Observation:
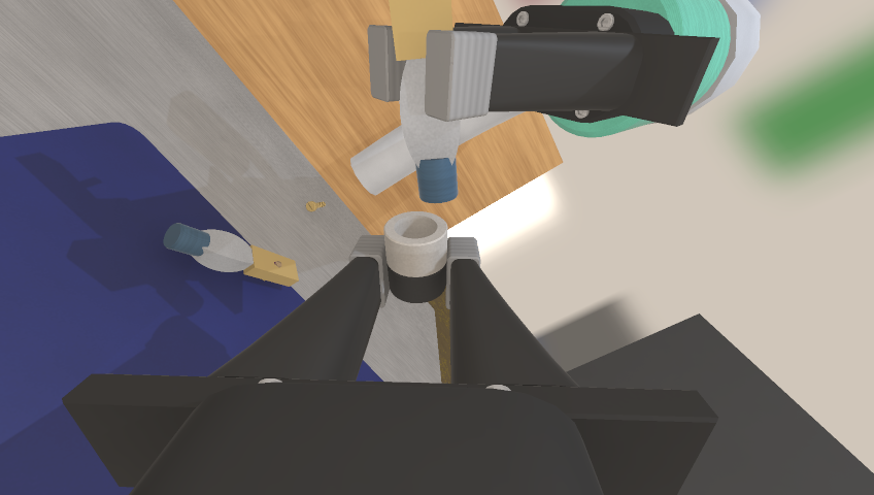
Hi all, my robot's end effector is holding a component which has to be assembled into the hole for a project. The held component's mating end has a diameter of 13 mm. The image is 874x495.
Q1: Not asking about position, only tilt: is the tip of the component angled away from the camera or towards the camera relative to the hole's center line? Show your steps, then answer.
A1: If it were straight, the component would be seen about 63° from end-on
It's seen about 70° from end-on
Its back end leans 70 - 63 = 7° away from the camera, so its tip points towards the camera
Final answer: towards

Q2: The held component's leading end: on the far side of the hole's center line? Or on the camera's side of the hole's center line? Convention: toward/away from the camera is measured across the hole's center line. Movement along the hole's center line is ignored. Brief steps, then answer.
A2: Tip at [438, 196], hole at [415, 226]
Gap along the axis ≈ 2.6 mm
Pushed straight in, it lands at [438, 203]
Its miss has a component of 22.8 px away from the camera
Scale that way ≈ 1.56 px/mm
Offset = 22.8 / 1.56 = 14.6 mm
Final answer: far side

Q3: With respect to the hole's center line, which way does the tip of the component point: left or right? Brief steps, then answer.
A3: Tip at [438, 196]
50 mm back along its center line: [422, 19]
If it were straight, that would be at [440, 17]
The difference has a component of 17.7 px left
At about 3.86 px/mm, that's 17.7 / 3.86 = 4.6 mm
Its back end leans asin(4.6 / 50) = 5° that way, so its tip points right
Final answer: right
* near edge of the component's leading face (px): [439, 203]
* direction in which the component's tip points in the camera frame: [0.09, 0.88, 0.48]
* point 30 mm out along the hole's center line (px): [412, 126]
